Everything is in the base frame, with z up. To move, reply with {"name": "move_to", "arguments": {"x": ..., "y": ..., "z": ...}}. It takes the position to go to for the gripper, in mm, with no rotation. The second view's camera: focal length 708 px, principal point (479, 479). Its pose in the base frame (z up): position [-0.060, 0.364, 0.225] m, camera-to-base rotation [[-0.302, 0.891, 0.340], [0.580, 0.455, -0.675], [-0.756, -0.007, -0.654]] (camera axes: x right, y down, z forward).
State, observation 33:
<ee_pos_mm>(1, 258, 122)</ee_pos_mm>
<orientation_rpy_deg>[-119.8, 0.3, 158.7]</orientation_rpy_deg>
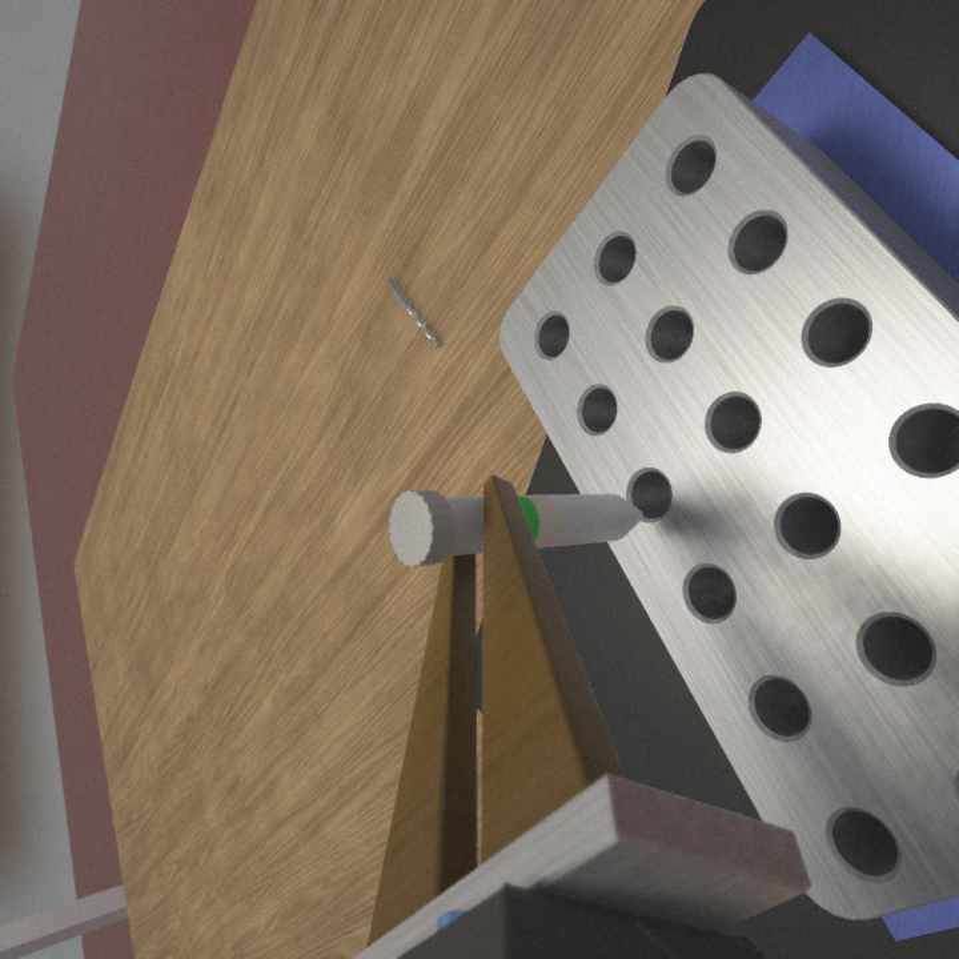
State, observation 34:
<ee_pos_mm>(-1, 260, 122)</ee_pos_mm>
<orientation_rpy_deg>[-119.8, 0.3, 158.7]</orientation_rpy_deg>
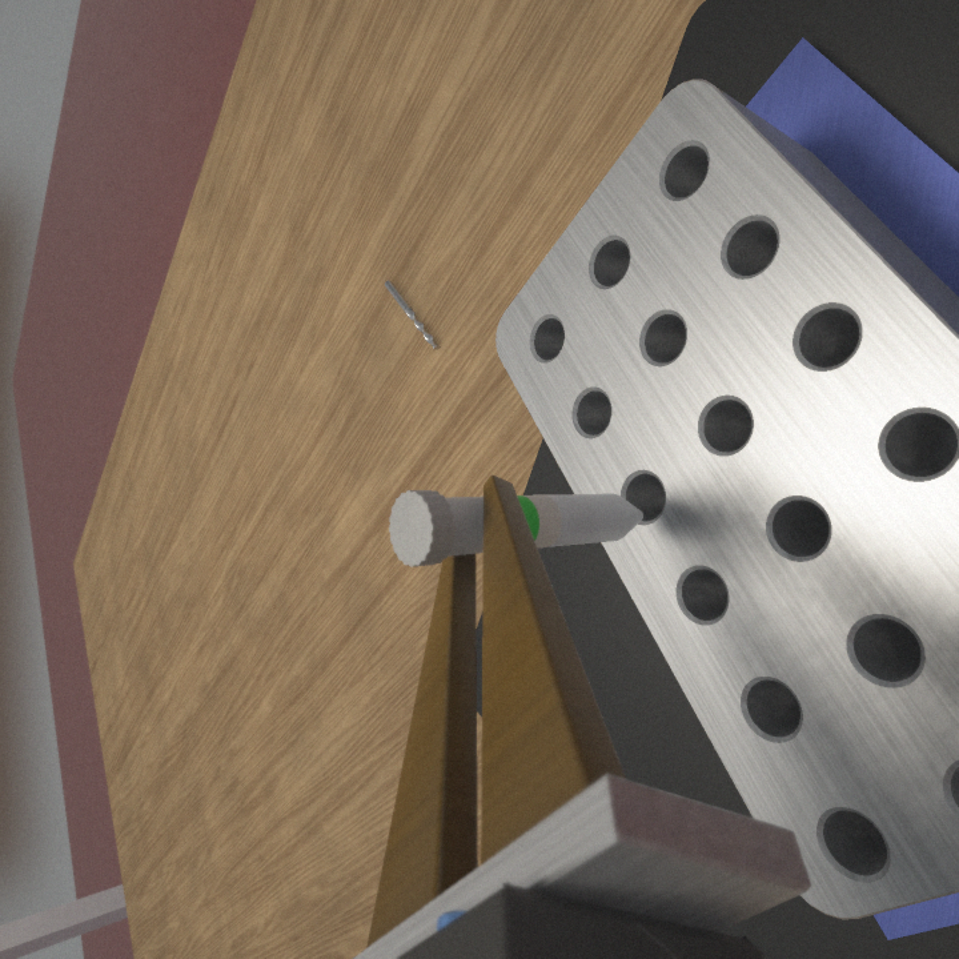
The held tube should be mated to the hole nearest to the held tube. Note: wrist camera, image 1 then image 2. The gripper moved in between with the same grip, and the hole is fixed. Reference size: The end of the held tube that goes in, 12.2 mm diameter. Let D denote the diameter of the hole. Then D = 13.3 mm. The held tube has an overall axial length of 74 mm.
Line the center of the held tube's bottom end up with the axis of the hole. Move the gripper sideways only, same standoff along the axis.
{"name": "move_to", "arguments": {"x": -3, "y": 254, "z": 122}}
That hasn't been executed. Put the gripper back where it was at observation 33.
{"name": "move_to", "arguments": {"x": 1, "y": 258, "z": 122}}
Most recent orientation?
[-119.8, 0.3, 158.7]
